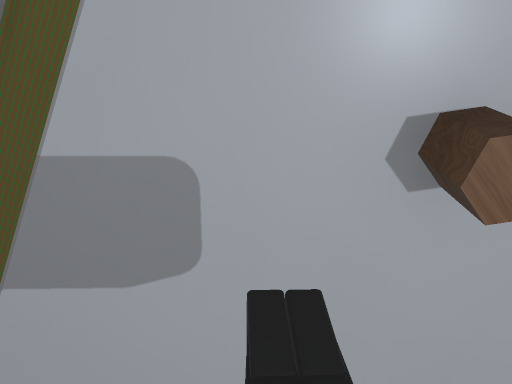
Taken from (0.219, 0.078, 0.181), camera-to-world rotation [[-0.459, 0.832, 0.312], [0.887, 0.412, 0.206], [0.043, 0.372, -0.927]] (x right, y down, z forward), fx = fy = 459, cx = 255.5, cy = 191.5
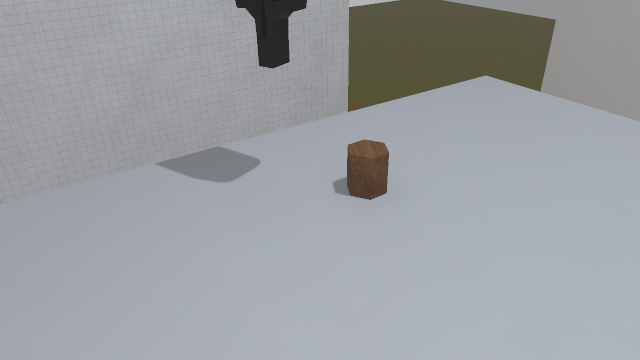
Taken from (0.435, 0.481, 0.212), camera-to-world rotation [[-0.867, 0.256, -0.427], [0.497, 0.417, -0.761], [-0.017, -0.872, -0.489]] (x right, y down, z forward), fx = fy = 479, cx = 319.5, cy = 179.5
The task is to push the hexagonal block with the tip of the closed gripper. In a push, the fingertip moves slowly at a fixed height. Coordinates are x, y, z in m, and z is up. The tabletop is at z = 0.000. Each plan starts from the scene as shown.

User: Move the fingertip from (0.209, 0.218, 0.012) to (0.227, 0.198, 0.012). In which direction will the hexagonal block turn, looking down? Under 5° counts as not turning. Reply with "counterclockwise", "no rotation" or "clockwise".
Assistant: clockwise

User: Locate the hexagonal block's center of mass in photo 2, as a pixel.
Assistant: (367, 169)

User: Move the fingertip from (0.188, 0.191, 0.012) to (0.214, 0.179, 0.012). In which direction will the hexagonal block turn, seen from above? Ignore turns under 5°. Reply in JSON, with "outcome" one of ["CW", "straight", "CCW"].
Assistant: {"outcome": "CCW"}

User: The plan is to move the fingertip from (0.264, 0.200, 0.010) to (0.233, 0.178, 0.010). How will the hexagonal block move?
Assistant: It slides, and turns clockwise by about 25° (seen from above).

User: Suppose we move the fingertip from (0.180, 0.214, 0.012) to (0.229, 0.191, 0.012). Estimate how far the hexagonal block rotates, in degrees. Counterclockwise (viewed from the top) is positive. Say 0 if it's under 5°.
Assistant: -44

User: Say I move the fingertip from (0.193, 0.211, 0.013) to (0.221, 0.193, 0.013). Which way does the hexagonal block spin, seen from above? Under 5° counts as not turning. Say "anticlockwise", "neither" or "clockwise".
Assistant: clockwise
